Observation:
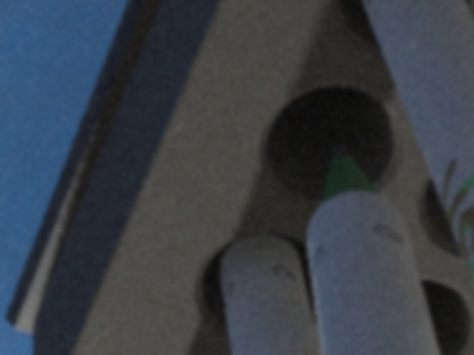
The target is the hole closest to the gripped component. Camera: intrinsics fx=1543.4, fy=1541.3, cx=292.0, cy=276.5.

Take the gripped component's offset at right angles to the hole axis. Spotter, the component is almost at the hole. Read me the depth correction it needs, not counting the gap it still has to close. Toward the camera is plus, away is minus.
-4 mm

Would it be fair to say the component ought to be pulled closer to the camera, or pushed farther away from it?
pushed

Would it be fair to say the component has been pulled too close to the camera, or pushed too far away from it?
pulled

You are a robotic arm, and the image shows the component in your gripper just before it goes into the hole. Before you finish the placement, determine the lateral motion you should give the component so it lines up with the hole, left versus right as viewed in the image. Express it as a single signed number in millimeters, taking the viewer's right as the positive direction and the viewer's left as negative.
-1 mm

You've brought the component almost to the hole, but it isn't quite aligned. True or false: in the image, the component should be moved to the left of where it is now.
True

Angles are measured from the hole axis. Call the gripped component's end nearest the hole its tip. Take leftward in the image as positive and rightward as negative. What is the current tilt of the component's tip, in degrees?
-2°

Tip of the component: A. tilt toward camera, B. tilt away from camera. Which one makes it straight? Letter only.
A

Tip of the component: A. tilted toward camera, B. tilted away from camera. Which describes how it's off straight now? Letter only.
B

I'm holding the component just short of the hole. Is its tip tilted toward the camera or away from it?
Away from the camera.
